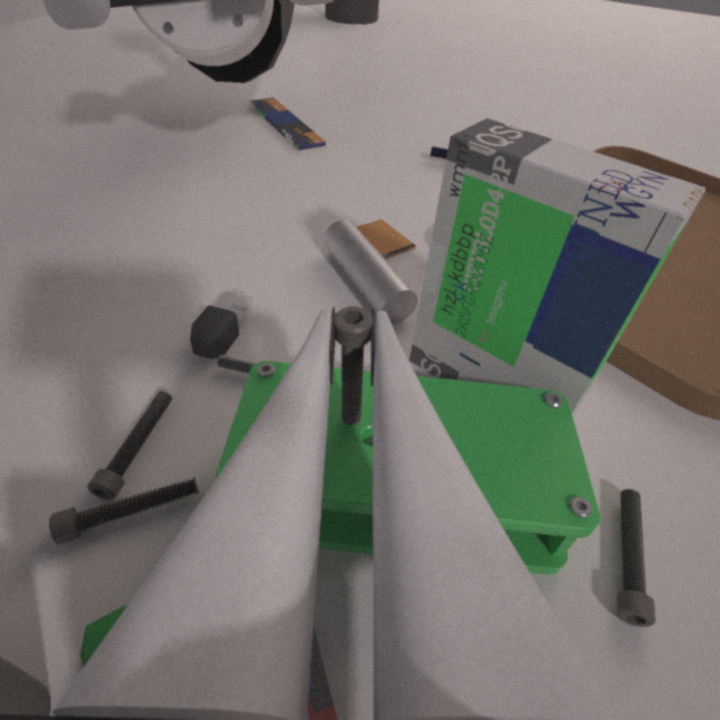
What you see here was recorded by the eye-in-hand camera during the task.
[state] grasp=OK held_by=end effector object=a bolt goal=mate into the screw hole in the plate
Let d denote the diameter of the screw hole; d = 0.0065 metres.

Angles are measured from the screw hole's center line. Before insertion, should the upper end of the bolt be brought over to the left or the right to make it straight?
right
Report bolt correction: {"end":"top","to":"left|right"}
{"end":"top","to":"right"}
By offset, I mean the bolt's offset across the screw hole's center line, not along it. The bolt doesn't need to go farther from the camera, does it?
No, it doesn't.
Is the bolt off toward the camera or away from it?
away
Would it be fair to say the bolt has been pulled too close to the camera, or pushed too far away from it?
pushed
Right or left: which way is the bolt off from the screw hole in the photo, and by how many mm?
Left, 6.6 mm
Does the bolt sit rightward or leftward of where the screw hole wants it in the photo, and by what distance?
Leftward, 6.6 mm
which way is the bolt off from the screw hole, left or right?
left
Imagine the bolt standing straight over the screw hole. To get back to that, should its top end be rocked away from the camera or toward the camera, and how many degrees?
Away from the camera, 2 degrees.
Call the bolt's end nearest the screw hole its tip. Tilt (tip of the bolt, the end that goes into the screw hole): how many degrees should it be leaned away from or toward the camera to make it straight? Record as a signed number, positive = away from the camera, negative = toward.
-2°
